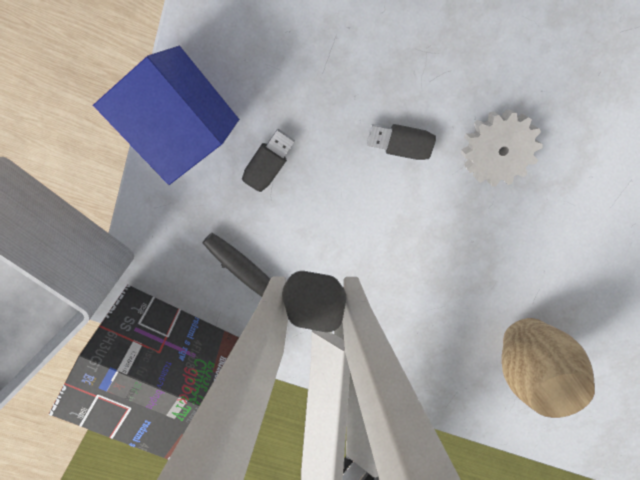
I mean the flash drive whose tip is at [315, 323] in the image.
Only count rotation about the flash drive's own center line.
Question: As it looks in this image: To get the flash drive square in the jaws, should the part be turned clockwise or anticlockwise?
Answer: anticlockwise
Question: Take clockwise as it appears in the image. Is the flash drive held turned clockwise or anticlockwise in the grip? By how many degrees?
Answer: 10° clockwise
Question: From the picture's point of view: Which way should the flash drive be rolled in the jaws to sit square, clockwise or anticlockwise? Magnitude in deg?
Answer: 10° anticlockwise
